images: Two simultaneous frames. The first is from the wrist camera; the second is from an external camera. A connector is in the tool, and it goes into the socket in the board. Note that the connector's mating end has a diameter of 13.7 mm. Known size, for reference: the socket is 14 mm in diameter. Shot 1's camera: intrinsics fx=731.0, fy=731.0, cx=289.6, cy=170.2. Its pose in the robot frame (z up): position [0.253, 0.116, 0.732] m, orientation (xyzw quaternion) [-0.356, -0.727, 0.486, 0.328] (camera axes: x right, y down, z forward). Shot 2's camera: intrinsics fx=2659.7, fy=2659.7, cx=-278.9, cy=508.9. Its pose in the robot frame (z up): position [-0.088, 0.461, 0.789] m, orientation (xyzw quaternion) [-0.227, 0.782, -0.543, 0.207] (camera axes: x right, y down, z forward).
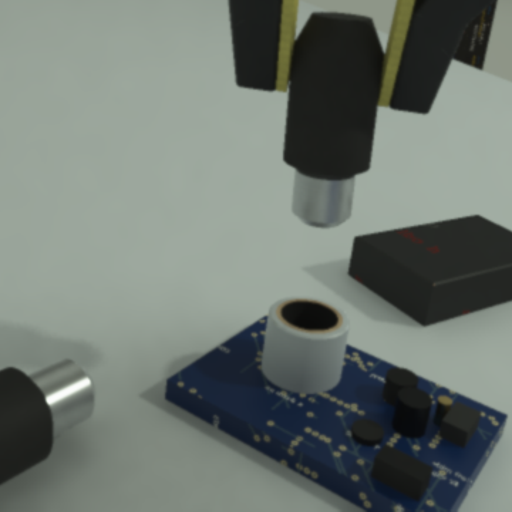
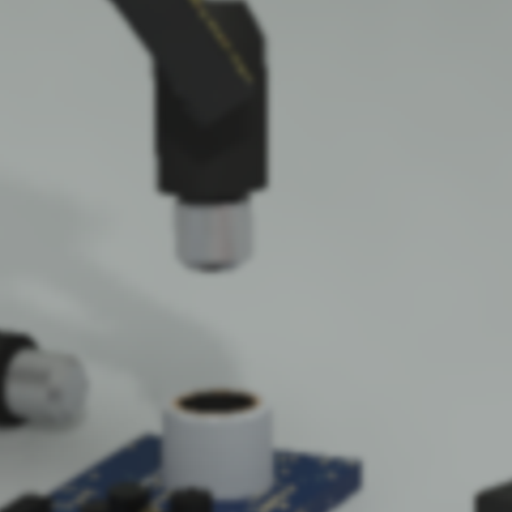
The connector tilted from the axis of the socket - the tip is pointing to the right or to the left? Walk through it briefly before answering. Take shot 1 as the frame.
Tip at (320, 219)
30 mm back along its center line: (333, 91)
If it were straight, that would be at (340, 91)
The difference has a component of 6.4 px to the left
At about 4.64 px/mm, that's 6.4 / 4.64 = 1.4 mm
Its top leans asin(1.4 / 30) = 3° that way, so its tip points to the right
Answer: right
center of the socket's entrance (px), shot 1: (309, 315)
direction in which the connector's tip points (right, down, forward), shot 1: [-0.09, 0.95, 0.31]
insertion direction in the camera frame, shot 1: [-0.13, 0.94, 0.31]
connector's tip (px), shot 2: (214, 266)
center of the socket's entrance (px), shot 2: (216, 402)
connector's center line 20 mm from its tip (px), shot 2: (211, 153)
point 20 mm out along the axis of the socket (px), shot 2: (214, 293)
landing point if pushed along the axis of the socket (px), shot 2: (216, 400)
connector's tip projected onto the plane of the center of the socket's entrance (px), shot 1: (305, 314)

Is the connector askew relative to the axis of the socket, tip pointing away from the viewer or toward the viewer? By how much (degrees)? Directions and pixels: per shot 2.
3 degrees toward
